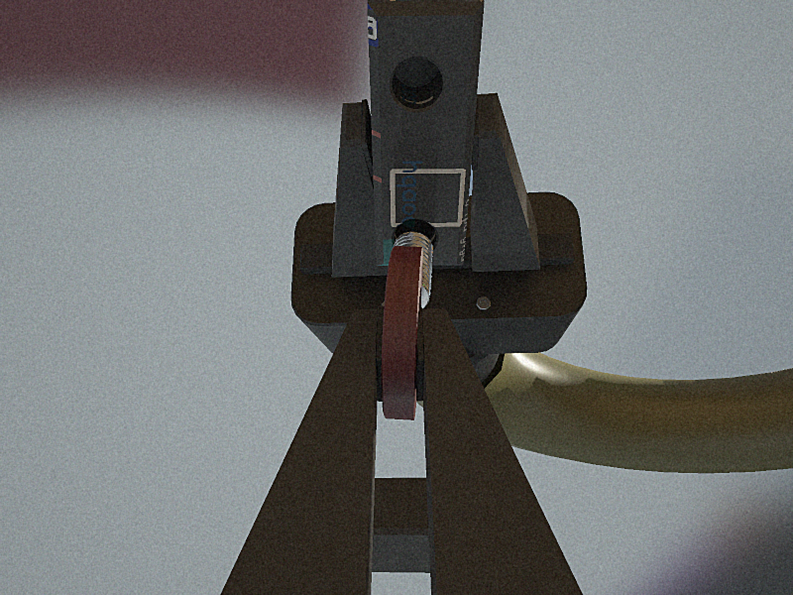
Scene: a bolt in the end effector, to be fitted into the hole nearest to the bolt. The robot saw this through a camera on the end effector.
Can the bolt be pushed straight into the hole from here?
No. Tilt the bolt's rear end 4.5 deg to the right, pivoting on its tip. Move the bolt 1 mm to the right and 1 mm toward the viewer. Then guide it straight in.
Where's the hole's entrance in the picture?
(415, 238)
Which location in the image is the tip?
(412, 247)
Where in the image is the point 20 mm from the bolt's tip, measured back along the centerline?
(407, 298)
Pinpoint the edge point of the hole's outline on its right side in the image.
(436, 237)
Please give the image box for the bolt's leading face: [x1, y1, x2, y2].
[393, 231, 432, 263]
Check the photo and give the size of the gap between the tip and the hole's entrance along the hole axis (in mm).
2
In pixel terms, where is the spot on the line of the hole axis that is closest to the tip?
(415, 242)
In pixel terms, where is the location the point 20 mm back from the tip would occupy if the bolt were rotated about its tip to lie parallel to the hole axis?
(414, 298)
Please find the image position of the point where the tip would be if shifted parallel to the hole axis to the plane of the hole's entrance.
(412, 243)
